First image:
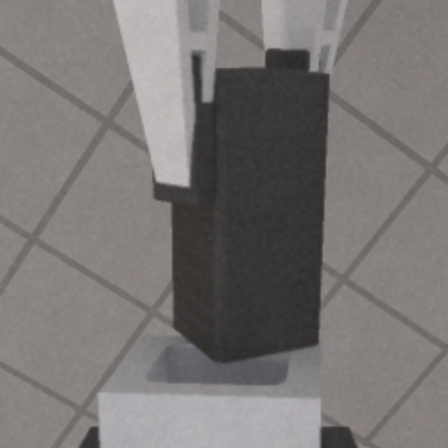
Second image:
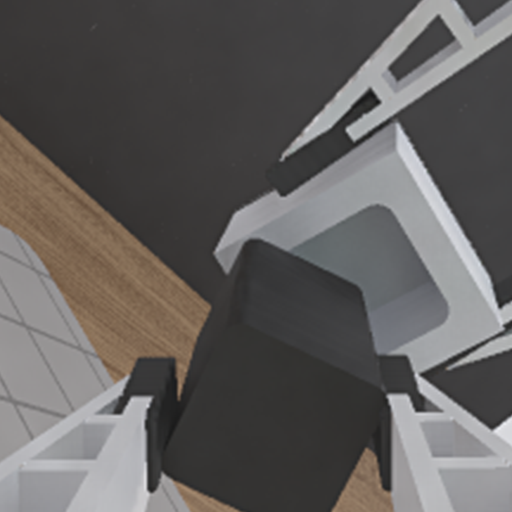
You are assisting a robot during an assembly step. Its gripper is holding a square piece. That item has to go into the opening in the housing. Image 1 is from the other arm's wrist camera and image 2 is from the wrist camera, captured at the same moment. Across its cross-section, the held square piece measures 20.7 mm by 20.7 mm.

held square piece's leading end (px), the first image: [244, 334]
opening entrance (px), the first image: [221, 363]
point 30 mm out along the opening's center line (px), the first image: [219, 182]
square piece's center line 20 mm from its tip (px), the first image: [245, 227]
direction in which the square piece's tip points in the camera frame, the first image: [-0.01, 0.95, 0.31]
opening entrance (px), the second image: [358, 291]
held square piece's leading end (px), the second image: [279, 319]
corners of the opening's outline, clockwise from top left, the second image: [260, 266], [384, 197], [456, 317], [333, 381]
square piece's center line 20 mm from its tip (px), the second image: [277, 360]
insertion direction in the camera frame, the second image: [0.10, -0.24, 0.96]
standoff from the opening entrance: 1.6 mm
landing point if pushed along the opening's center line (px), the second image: [280, 315]
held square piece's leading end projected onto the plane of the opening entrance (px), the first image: [244, 343]
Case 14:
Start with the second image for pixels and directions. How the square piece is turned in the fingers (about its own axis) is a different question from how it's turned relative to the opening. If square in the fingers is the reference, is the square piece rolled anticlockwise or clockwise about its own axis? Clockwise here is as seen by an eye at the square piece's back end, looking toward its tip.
clockwise
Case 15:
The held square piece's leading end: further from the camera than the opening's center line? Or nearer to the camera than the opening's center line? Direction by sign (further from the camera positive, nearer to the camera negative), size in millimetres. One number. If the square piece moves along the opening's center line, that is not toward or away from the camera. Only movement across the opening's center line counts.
+6.3
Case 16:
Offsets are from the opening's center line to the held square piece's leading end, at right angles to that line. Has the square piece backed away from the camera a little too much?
Yes
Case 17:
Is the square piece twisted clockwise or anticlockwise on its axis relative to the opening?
anticlockwise
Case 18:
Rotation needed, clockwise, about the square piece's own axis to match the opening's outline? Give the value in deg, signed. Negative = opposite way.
+33
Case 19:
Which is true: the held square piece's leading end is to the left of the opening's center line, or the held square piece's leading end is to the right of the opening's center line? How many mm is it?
11.4 mm left
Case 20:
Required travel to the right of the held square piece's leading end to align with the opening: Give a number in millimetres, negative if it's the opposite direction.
+11.4
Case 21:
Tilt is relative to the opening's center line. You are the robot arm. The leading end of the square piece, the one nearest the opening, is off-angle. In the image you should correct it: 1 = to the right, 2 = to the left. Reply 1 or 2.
1
